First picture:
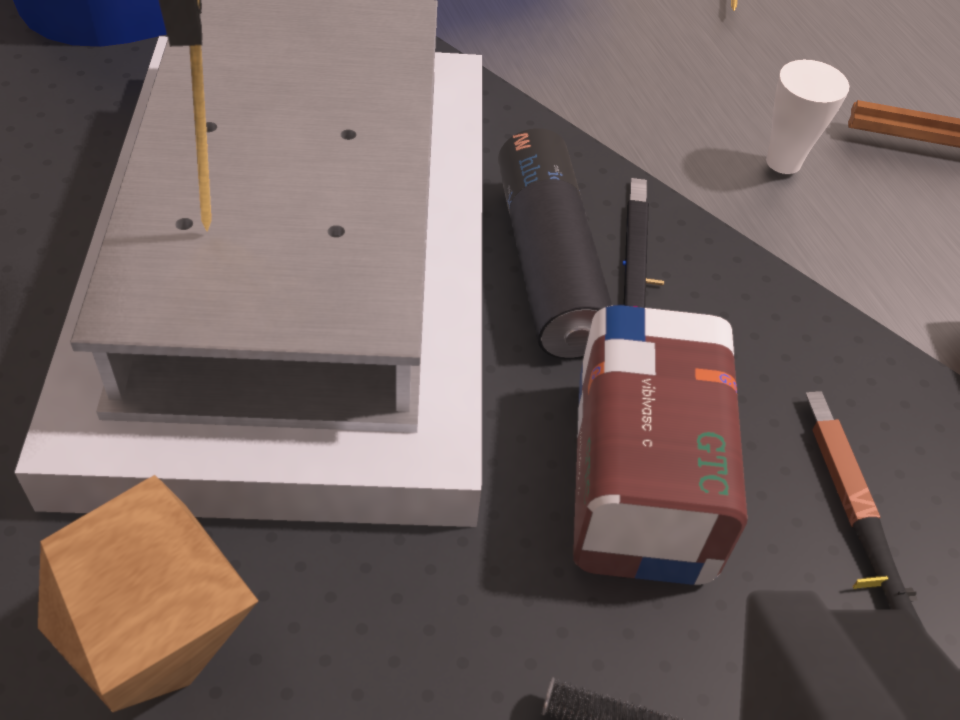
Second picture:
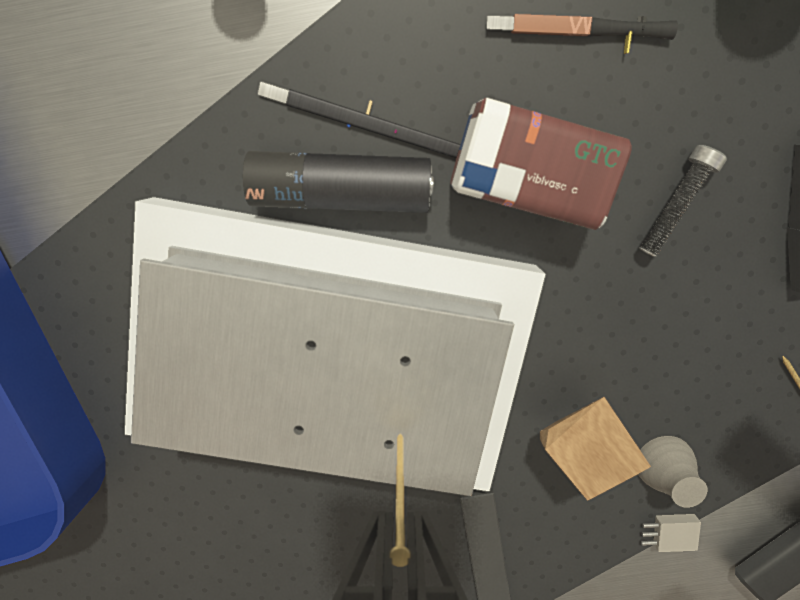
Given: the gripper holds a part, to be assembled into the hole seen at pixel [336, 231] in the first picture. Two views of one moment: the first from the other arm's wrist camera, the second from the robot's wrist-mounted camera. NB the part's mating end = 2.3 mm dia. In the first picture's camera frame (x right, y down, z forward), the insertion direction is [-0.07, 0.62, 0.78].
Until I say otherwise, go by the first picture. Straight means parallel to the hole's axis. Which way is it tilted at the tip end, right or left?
left

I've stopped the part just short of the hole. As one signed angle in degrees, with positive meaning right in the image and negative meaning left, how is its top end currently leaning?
5°
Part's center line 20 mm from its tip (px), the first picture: (202, 161)
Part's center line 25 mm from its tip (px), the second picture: (400, 466)
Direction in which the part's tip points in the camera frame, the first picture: [-0.15, 0.63, 0.76]
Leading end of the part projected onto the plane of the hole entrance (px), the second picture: (400, 432)
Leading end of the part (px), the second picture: (400, 434)
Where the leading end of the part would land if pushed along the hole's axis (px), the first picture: (207, 235)
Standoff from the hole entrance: 1.3 mm
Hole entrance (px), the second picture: (405, 361)
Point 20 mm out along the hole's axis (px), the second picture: (405, 384)
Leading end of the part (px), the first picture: (207, 231)
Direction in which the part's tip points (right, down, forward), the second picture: [0.00, -0.19, 0.98]
